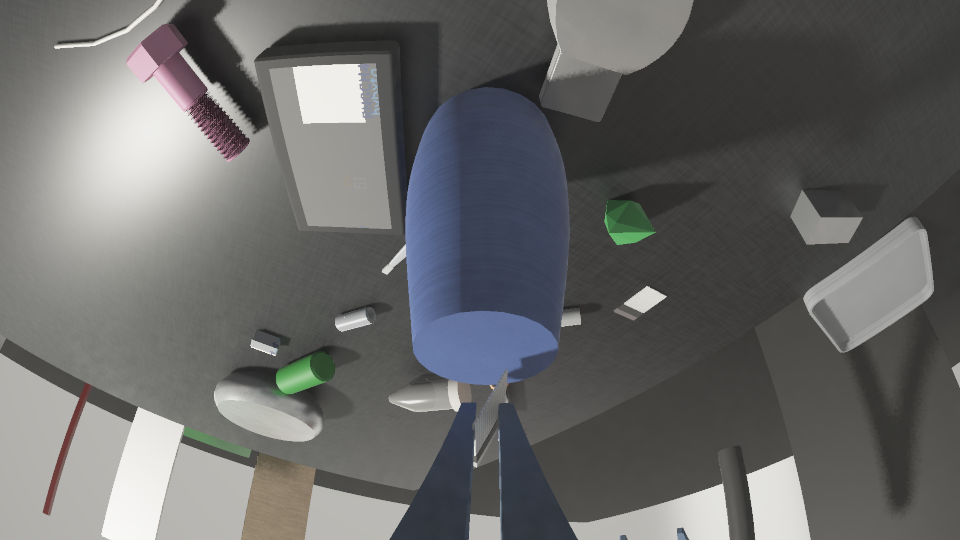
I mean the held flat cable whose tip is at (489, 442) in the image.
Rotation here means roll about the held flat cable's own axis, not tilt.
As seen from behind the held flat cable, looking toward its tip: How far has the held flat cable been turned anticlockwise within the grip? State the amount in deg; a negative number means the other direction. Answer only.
-26
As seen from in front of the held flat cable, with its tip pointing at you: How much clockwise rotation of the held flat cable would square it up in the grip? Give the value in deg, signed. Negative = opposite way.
26
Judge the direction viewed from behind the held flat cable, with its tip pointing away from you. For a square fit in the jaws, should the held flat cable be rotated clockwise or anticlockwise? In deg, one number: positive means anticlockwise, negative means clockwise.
26
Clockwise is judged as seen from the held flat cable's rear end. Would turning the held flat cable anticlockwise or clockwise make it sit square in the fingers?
anticlockwise
